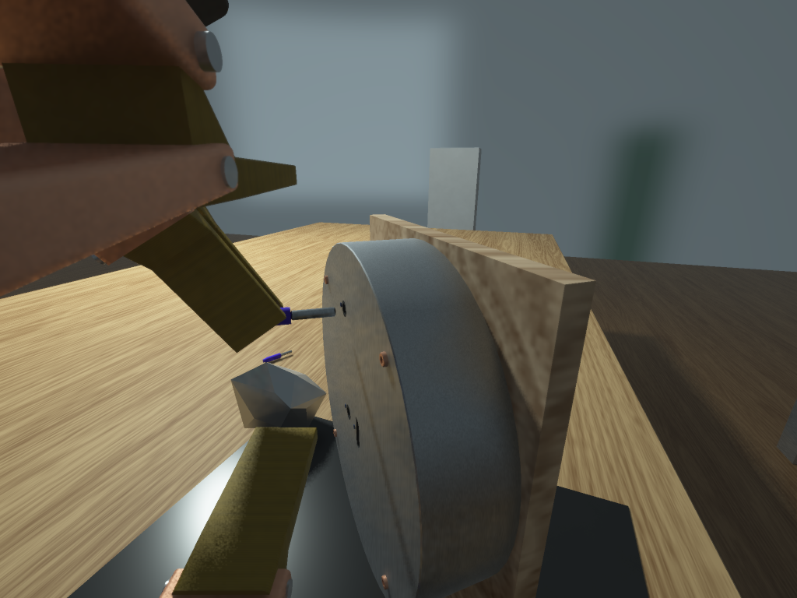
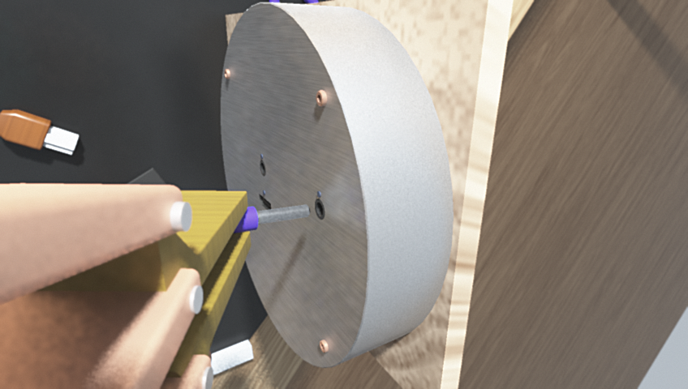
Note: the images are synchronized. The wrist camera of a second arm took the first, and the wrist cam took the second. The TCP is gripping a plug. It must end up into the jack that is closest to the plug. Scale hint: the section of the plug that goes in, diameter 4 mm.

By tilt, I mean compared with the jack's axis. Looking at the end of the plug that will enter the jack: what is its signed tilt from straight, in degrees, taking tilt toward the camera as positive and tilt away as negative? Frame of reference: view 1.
3.8°

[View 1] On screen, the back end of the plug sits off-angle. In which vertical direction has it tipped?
Up

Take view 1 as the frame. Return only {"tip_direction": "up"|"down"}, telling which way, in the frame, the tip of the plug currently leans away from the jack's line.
{"tip_direction": "down"}

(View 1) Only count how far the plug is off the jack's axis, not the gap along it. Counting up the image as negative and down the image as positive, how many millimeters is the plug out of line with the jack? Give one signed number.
+0.8 mm
